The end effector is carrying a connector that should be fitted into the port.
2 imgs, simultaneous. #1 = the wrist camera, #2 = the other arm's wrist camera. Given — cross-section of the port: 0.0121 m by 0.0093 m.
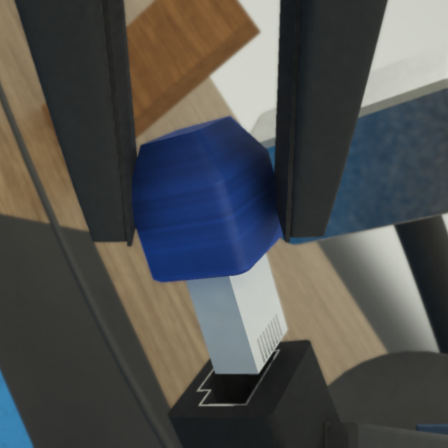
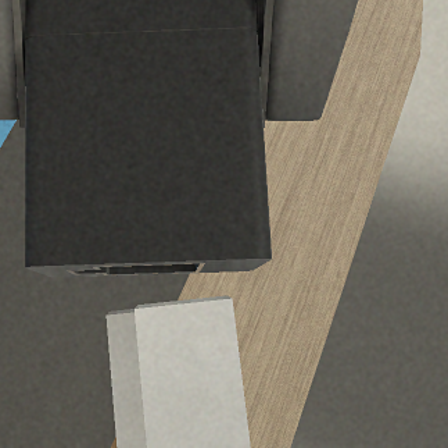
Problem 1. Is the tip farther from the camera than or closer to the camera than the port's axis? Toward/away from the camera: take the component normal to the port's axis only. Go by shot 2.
Closer

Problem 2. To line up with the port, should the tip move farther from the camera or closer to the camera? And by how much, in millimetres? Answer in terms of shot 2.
2 mm farther

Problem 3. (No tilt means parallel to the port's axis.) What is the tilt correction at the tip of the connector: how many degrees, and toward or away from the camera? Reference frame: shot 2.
3° toward the camera

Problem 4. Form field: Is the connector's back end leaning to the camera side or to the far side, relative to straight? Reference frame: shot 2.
The back end leans 3° to the camera side.

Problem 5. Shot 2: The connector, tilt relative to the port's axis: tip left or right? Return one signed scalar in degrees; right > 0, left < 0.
-4

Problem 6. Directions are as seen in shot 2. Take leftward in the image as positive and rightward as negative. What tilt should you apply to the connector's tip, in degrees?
-4°

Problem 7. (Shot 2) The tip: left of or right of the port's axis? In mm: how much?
2 mm right

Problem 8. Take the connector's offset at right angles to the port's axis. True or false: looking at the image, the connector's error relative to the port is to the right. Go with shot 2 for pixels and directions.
True

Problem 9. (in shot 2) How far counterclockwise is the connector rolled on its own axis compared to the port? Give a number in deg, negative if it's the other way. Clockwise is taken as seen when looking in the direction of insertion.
1
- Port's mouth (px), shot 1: (240, 377)
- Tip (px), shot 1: (253, 352)
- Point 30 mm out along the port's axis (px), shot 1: (160, 184)
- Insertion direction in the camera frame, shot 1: [0.37, 0.90, 0.22]
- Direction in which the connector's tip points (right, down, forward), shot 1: [0.29, 0.93, 0.21]
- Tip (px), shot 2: (183, 305)
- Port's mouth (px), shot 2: (150, 269)
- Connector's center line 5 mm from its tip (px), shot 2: (191, 377)
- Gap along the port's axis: 3 mm
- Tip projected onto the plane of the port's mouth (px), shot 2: (182, 266)
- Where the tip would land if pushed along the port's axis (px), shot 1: (260, 368)

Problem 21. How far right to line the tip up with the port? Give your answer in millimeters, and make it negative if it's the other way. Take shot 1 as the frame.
-3

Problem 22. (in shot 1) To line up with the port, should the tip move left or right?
Left
